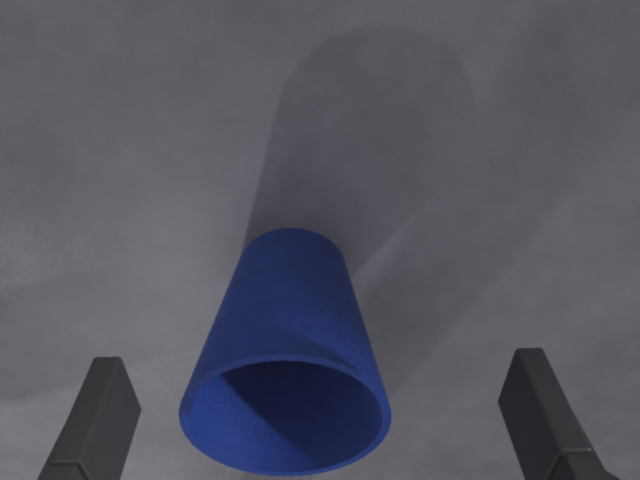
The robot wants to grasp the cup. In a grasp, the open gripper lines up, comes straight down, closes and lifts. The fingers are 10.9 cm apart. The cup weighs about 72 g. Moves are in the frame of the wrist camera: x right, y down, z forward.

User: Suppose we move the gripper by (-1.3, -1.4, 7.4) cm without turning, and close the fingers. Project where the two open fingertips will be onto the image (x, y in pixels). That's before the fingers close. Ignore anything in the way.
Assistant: (167, 302) and (413, 297)

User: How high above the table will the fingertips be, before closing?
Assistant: 4.6 cm

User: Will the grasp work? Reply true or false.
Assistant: true

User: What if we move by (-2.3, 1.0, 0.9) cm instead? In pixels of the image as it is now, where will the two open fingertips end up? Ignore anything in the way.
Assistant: (69, 409) and (420, 401)

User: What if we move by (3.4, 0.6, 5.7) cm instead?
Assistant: (269, 356) and (535, 350)

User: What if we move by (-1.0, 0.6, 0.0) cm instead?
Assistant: (99, 404) and (472, 396)

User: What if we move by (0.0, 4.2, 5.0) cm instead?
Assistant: (181, 452) and (457, 446)

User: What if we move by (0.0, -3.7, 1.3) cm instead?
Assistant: (147, 255) and (490, 249)

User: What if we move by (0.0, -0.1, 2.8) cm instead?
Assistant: (162, 356) and (475, 350)
